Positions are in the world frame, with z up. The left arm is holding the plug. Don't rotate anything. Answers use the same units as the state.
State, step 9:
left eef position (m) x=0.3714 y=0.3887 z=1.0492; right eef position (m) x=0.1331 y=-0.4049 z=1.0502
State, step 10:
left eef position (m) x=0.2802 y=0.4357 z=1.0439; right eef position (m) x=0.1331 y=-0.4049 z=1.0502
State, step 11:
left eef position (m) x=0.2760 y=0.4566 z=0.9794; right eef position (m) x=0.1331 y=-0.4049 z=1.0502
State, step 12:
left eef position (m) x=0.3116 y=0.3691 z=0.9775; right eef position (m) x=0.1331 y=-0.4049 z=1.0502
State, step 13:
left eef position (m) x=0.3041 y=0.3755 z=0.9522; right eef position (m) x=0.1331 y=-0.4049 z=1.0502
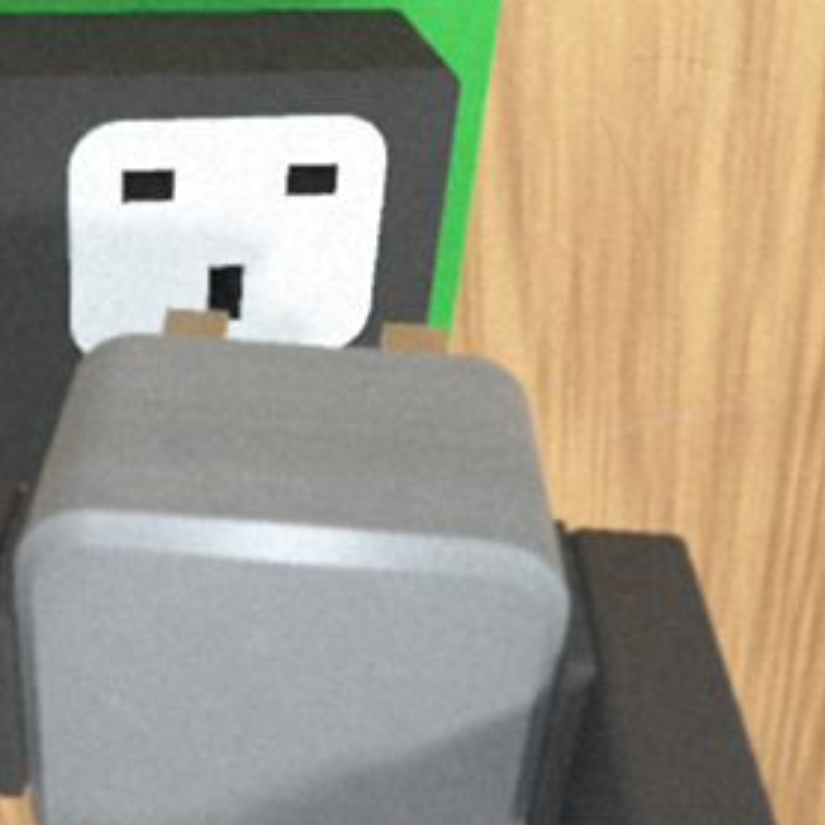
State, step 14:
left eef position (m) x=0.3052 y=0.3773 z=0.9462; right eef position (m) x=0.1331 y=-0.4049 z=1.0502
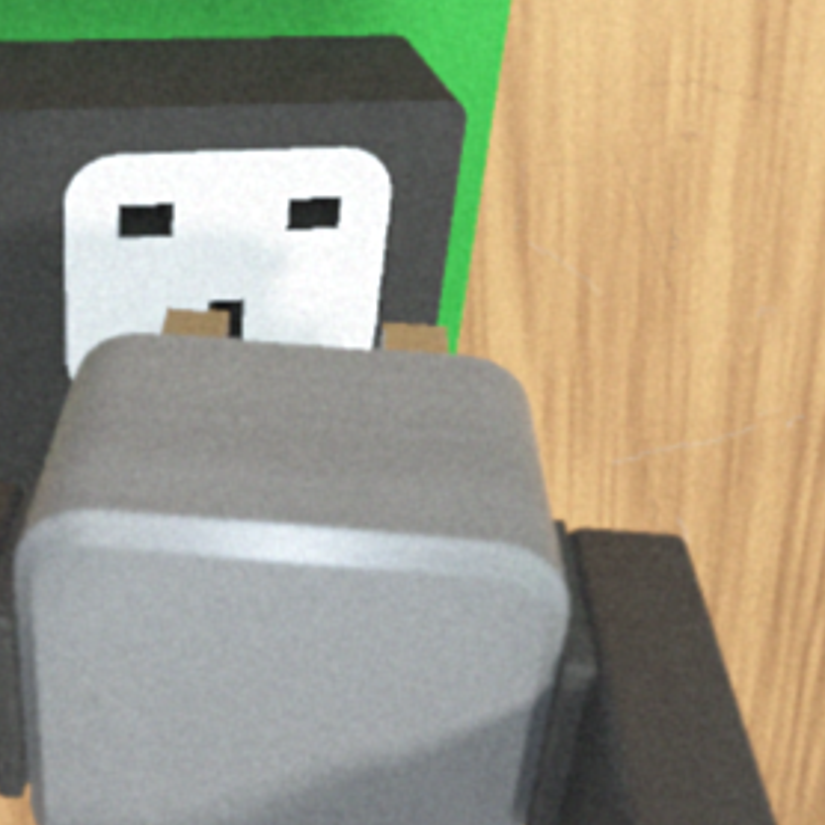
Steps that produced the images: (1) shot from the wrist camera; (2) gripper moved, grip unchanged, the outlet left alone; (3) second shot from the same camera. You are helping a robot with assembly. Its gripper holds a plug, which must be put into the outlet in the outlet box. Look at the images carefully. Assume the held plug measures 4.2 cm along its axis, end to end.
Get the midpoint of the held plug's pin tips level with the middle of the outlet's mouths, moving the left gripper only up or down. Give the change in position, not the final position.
x=0.0000 y=0.0000 z=-0.0361
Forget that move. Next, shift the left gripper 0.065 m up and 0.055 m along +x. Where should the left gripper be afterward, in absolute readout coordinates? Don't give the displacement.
x=0.3602 y=0.3773 z=1.0112
